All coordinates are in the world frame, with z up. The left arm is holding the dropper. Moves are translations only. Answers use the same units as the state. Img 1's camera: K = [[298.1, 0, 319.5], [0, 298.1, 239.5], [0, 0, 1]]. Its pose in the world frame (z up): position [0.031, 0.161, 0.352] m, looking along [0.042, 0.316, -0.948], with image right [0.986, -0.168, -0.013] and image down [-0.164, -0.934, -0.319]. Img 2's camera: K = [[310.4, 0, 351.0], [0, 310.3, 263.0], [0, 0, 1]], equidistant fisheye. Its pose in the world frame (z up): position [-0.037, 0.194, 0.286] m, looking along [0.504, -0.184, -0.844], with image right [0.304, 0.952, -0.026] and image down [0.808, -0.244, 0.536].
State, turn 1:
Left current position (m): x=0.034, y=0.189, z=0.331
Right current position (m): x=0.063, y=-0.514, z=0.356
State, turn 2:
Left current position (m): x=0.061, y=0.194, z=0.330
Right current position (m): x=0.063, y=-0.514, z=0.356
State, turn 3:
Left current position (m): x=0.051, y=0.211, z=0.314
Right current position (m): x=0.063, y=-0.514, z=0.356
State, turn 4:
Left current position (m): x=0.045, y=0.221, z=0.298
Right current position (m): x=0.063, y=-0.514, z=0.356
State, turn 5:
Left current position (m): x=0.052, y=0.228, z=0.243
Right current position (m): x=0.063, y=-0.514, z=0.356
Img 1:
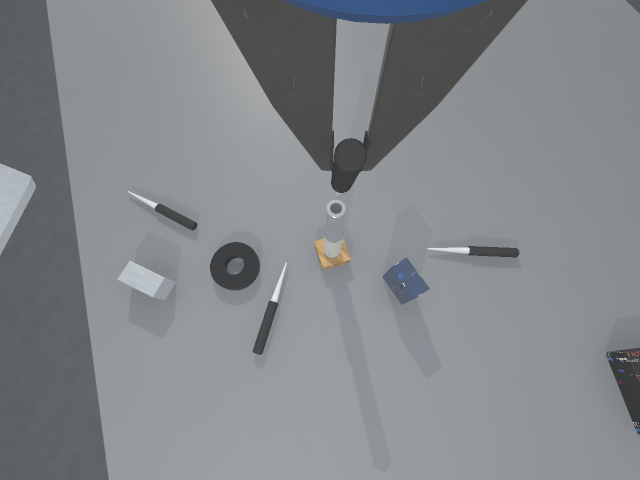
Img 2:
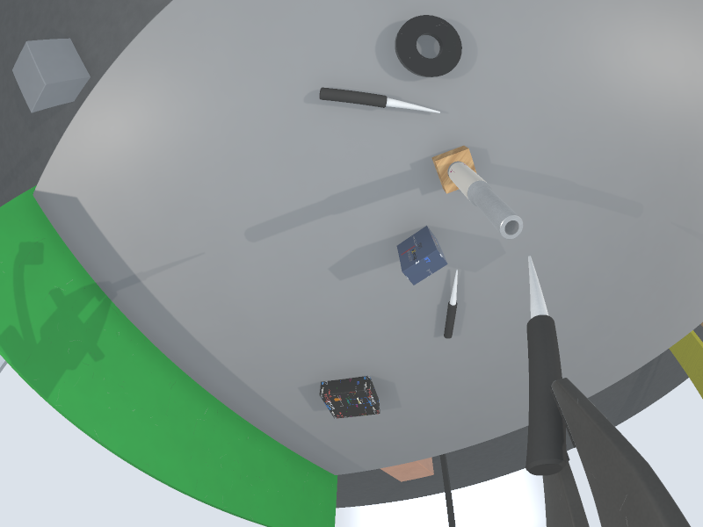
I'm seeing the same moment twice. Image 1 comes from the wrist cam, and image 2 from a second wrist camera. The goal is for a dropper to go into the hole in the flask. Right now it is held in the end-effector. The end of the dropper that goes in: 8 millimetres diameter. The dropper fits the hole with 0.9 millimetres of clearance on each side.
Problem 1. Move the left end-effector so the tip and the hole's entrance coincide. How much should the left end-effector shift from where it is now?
x=0.001, y=0.004, z=-0.033
